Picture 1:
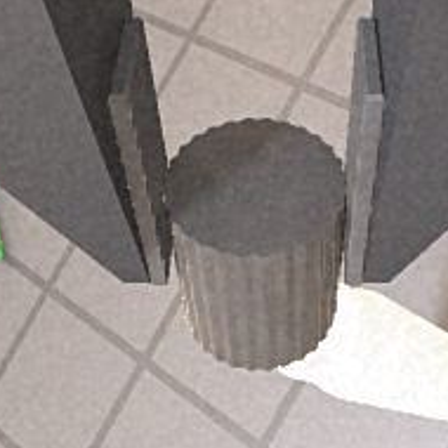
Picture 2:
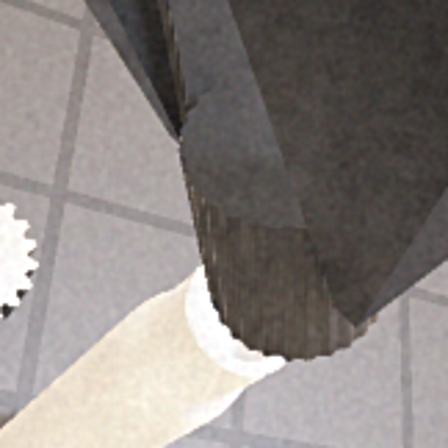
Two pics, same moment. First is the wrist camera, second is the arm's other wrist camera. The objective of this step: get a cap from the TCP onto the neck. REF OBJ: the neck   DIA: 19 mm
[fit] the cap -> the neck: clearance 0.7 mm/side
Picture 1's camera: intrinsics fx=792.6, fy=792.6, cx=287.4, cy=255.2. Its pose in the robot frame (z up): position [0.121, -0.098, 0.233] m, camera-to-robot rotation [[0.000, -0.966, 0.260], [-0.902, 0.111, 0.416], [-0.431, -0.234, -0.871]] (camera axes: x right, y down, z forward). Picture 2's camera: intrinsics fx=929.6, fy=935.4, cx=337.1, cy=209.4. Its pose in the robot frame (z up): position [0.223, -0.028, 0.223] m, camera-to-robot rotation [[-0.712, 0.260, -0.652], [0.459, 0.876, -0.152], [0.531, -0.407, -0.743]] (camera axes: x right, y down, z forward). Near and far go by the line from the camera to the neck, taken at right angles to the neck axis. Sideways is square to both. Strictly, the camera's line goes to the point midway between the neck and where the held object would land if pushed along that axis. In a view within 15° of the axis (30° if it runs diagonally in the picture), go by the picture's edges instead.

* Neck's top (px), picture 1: [307, 325]
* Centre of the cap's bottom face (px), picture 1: [261, 303]
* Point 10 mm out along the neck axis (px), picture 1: [282, 315]
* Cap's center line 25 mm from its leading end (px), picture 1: [256, 202]
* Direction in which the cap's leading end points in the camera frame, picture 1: [0.00, 0.60, 0.80]
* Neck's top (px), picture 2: [245, 312]
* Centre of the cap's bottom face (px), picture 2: [298, 280]
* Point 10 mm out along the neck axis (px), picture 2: [278, 289]
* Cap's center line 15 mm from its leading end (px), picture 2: [294, 213]
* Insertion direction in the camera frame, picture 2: [-0.53, 0.41, 0.74]
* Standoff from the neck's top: 16 mm
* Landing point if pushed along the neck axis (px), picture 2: [243, 319]
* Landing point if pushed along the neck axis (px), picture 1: [303, 320]

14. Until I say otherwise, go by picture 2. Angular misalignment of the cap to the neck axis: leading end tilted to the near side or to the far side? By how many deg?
Far side, 19°

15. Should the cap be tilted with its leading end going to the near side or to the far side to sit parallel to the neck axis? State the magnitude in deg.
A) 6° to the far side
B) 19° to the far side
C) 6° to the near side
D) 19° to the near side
D

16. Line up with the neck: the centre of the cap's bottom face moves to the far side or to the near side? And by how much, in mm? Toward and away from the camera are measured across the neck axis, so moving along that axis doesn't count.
Far side, 1 mm

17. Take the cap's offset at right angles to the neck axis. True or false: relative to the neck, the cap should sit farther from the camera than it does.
True

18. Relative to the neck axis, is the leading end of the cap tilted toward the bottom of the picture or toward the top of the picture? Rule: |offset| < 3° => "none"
Down

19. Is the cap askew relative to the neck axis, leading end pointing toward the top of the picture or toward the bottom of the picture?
Down
